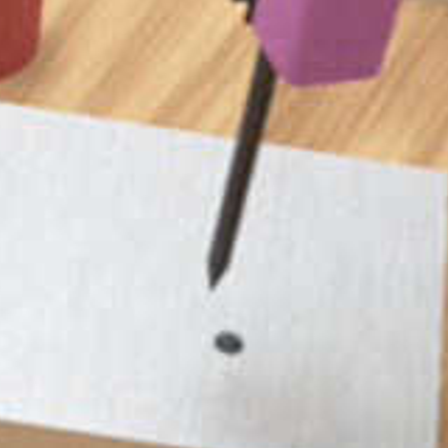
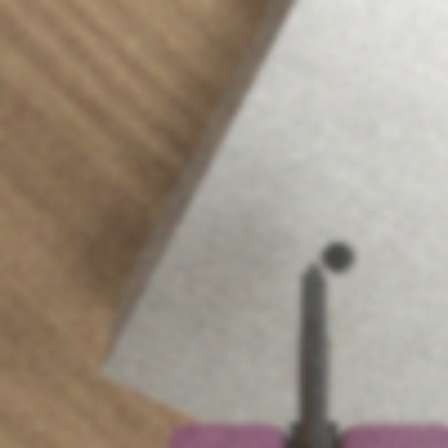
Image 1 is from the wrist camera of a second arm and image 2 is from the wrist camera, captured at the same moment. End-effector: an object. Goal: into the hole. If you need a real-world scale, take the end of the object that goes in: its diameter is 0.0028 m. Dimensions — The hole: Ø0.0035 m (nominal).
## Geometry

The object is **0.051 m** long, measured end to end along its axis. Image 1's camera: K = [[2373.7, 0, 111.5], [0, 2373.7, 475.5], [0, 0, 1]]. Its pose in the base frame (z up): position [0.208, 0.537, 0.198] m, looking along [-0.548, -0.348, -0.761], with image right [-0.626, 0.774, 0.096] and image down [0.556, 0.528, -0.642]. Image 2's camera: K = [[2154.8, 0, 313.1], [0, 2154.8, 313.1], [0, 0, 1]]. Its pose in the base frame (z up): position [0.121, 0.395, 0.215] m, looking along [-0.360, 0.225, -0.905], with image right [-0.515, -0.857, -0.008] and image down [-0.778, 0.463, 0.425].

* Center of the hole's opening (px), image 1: (229, 342)

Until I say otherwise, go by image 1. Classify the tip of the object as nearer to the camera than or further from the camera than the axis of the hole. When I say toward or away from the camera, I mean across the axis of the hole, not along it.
Nearer
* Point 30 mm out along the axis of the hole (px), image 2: (337, 384)
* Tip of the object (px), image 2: (313, 263)

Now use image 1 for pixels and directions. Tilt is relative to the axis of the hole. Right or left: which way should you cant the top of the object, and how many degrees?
Left, 3 degrees

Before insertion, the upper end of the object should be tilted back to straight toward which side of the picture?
Left
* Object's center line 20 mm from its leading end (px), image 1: (245, 154)
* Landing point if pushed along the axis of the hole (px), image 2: (314, 217)
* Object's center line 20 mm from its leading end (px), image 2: (313, 359)
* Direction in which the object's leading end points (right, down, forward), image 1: [-0.15, 0.66, 0.74]
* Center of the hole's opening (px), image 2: (337, 259)
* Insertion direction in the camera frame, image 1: [-0.10, 0.64, 0.76]

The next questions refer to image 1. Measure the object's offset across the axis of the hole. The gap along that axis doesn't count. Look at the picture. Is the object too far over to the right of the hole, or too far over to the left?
left

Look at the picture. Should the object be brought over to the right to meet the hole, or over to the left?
right
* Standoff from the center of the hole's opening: 12 mm

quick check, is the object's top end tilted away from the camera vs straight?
yes

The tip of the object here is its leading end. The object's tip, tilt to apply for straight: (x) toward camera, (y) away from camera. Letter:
y
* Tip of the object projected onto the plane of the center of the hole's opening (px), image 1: (197, 365)
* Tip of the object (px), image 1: (211, 290)
